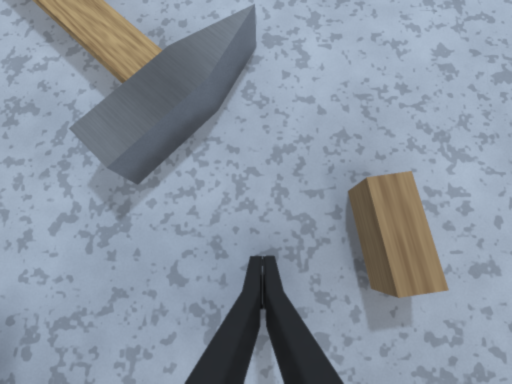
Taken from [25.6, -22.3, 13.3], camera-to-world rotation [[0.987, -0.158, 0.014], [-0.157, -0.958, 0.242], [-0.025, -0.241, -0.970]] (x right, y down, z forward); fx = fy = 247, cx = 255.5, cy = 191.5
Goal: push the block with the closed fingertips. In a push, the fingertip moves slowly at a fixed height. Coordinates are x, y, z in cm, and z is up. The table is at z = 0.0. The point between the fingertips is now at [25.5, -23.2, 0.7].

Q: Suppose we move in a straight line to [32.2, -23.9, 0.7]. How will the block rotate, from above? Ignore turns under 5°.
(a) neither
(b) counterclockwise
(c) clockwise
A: b

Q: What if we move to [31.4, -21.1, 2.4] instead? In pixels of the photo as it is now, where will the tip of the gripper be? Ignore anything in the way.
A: [388, 203]
